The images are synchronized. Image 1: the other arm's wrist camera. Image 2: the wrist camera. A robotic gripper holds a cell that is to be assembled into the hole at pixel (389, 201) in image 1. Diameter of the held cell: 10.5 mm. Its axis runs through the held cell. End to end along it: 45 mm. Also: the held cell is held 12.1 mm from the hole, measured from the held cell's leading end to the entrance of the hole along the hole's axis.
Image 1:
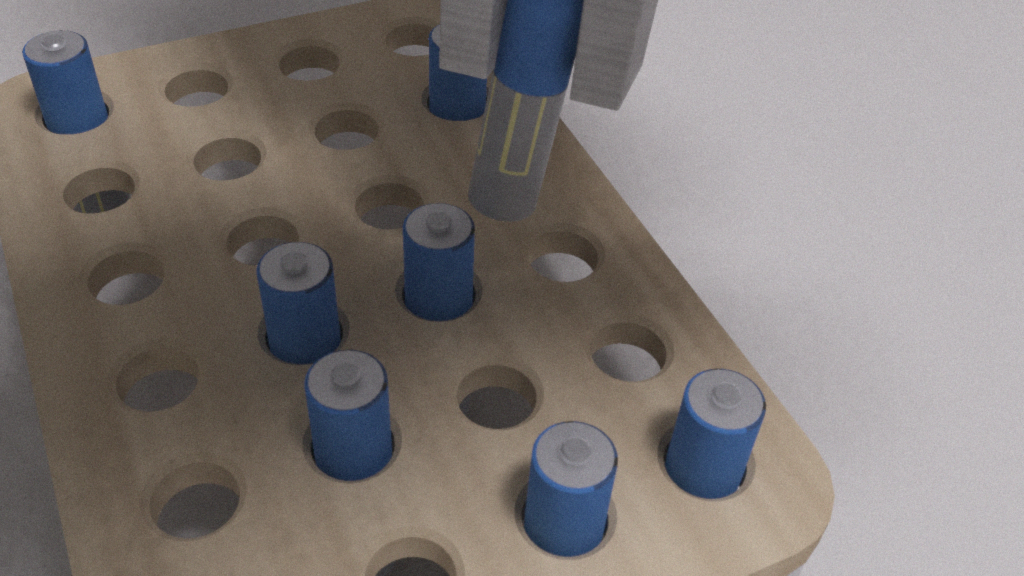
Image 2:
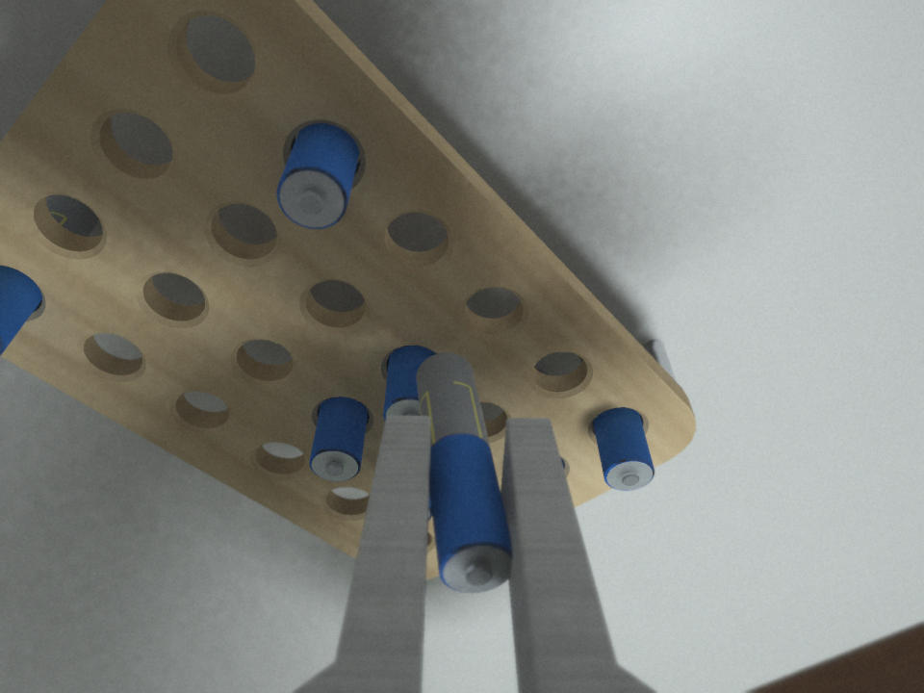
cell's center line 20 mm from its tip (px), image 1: (527, 89)

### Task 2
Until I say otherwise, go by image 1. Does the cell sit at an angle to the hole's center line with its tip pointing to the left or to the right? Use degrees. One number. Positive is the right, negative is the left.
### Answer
-8

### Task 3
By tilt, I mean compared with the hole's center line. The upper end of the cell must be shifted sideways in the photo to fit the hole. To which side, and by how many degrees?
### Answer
Left, 8°
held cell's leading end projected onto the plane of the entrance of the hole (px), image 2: (445, 333)
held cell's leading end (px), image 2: (444, 374)
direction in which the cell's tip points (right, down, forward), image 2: [-0.12, -0.56, 0.82]
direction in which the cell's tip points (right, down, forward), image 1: [-0.19, 0.71, 0.67]

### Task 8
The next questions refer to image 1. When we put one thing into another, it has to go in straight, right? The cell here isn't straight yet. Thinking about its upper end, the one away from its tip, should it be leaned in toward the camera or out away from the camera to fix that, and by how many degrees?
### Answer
In toward the camera, 3 degrees.

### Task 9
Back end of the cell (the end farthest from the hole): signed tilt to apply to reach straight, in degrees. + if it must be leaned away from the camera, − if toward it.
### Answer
-3°

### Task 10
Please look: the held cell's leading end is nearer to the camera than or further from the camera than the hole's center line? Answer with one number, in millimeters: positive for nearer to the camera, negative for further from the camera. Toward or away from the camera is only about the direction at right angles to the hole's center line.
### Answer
12.9
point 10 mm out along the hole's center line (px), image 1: (387, 154)
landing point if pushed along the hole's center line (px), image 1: (498, 257)
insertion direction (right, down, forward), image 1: [-0.05, 0.68, 0.73]
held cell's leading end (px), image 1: (501, 200)
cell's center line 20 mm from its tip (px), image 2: (457, 448)
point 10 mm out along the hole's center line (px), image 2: (327, 341)
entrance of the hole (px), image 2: (334, 307)
